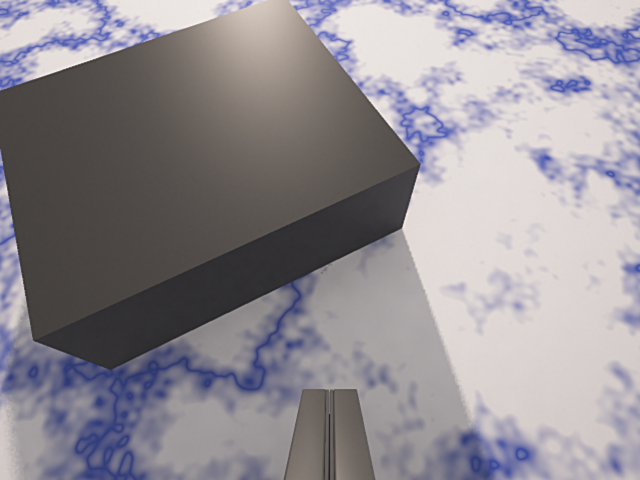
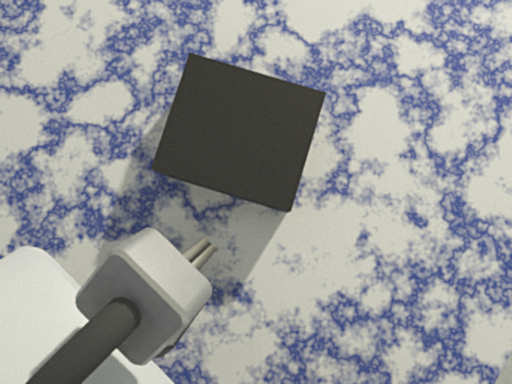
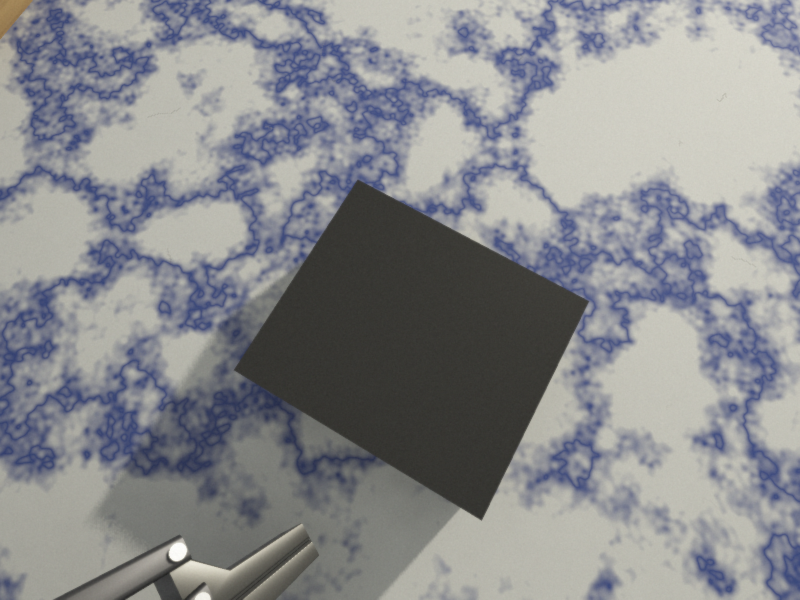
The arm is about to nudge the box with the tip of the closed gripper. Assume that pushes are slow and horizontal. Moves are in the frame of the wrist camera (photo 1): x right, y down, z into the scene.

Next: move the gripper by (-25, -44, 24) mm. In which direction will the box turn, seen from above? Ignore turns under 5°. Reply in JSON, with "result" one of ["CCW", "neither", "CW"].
{"result": "neither"}
